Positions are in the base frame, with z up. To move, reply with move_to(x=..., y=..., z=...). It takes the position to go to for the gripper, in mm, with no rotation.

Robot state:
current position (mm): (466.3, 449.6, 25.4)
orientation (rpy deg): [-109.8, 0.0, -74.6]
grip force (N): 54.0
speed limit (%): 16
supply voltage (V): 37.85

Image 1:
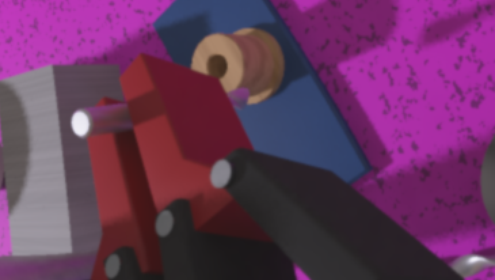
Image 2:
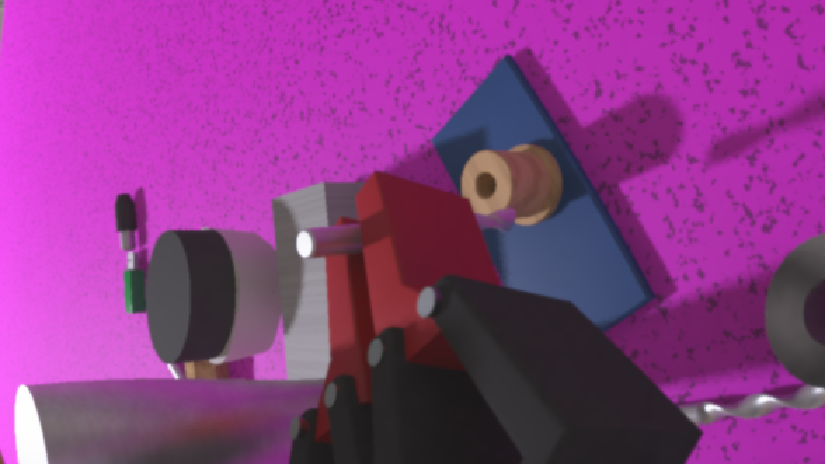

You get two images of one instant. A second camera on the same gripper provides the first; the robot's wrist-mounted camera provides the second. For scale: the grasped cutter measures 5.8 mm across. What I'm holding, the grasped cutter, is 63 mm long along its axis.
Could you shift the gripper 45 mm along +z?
move_to(x=466.3, y=449.6, z=70.4)
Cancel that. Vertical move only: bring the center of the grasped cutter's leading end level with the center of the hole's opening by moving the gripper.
move_to(x=466.3, y=449.6, z=22.3)
